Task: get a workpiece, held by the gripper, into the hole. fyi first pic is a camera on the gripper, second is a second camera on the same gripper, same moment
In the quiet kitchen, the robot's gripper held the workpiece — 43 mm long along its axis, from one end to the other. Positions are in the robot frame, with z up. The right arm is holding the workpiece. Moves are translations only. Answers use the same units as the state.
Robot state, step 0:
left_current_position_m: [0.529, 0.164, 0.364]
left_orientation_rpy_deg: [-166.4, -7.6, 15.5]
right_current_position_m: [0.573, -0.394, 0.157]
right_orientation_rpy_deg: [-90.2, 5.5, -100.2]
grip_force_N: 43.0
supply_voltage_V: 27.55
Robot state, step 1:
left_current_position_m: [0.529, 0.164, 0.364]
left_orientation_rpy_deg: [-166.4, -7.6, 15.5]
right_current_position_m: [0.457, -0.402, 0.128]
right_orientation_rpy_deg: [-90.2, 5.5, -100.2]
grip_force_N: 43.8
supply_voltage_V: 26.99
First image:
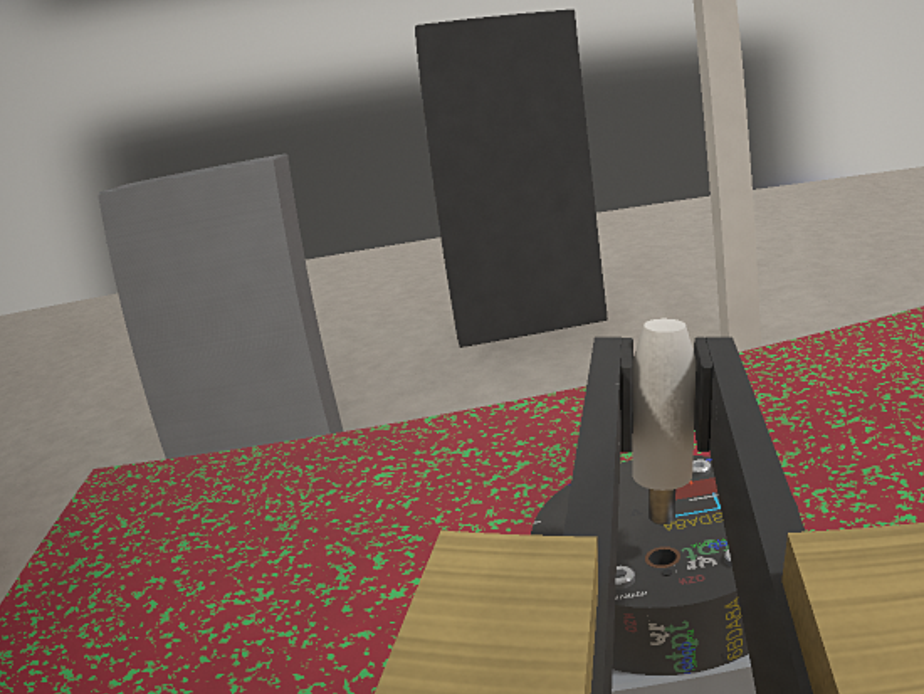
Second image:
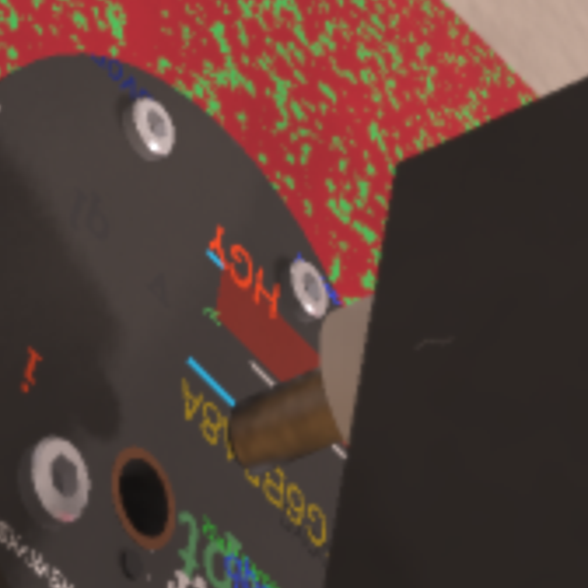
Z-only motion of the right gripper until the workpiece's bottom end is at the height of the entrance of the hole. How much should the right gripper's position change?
[0.000, 0.000, -0.009]
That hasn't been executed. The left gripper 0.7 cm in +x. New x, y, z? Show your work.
Now at [0.529, 0.164, 0.364]
Move by [0.007, 0.000, 0.000]
x: 0.529 + 0.007 = 0.536
y: 0.164 + 0.000 = 0.164
z: 0.364 + 0.000 = 0.364
=> [0.536, 0.164, 0.364]
